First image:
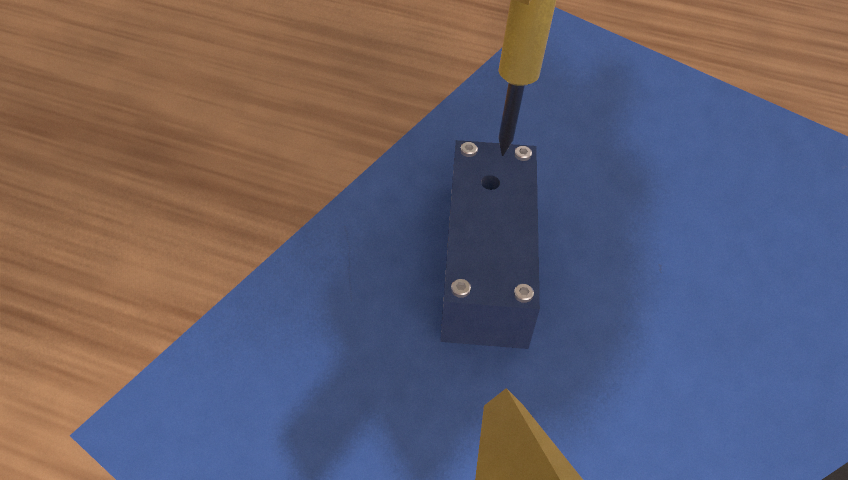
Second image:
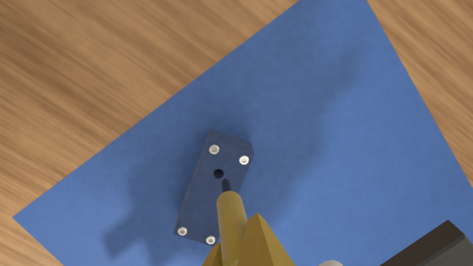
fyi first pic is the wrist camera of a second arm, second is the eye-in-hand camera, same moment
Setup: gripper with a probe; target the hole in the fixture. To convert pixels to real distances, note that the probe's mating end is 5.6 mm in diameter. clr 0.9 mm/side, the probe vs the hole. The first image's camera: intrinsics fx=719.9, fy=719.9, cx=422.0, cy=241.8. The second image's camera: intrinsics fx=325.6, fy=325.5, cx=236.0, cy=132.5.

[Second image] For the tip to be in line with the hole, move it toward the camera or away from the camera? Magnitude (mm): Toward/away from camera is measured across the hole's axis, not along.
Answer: 2.0 mm away

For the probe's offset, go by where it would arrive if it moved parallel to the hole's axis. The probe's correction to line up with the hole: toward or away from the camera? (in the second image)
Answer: Away

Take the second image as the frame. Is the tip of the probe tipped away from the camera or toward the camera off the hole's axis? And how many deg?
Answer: 4 degrees away

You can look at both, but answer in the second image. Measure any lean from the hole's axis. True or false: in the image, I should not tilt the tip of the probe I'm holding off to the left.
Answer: True

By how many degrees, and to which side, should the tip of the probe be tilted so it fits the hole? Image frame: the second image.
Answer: 4° to the right
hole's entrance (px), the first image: [490, 182]
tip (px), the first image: [502, 155]
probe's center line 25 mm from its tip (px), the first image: [513, 101]
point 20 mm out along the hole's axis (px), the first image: [495, 145]
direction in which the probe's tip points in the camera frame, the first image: [-0.07, 0.66, 0.75]
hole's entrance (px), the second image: [218, 173]
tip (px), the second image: [224, 178]
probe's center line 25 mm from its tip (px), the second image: [227, 193]
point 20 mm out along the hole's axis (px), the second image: [218, 186]
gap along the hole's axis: 12.0 mm
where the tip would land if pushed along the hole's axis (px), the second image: [224, 171]
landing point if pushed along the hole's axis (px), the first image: [499, 176]

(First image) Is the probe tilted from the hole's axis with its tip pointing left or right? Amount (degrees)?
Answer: 2 degrees left

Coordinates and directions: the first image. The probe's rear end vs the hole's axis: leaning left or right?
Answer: right
